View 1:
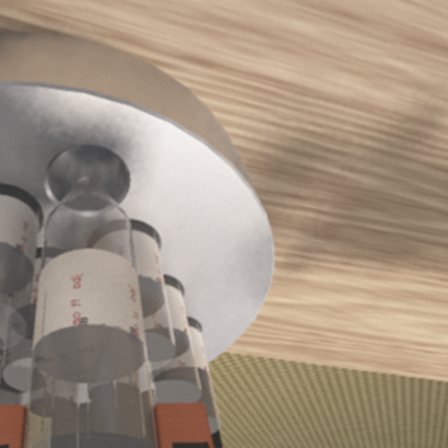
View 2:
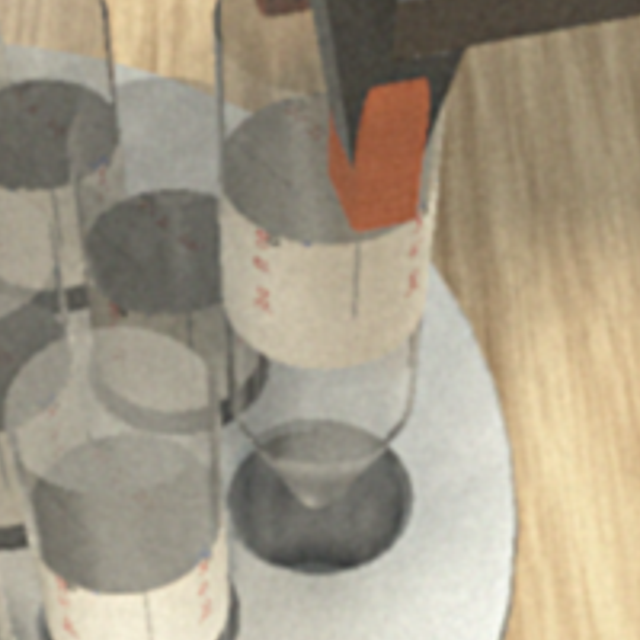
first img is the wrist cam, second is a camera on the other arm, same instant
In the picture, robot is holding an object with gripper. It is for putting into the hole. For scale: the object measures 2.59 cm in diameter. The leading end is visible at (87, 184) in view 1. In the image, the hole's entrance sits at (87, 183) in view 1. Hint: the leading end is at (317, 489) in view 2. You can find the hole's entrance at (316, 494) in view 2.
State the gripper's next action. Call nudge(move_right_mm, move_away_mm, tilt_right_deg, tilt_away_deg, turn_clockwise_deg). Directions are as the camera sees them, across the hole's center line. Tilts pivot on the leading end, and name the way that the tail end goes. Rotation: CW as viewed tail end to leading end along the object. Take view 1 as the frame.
nudge(0.0, 0.2, 0, 0, 0)
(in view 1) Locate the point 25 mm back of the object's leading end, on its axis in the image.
(88, 236)
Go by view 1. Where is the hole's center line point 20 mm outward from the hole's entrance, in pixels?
(87, 222)
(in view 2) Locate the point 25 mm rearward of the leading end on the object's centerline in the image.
(321, 382)
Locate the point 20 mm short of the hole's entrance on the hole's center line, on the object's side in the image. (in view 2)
(318, 410)
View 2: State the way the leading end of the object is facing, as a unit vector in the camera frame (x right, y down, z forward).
[0.04, 0.59, 0.81]
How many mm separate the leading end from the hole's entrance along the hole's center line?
1.2 mm
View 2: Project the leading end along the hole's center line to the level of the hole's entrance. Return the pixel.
(317, 494)
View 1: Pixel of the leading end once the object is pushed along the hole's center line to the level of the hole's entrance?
(87, 182)
